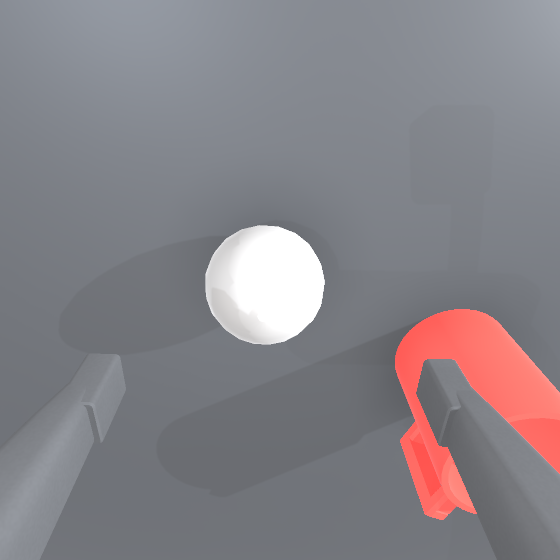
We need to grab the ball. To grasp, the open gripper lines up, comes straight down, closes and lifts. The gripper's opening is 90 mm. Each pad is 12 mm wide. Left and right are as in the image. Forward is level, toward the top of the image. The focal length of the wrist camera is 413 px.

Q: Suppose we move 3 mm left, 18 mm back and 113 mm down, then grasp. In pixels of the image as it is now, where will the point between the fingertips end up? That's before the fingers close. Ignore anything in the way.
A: [267, 267]

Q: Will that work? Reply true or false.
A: true
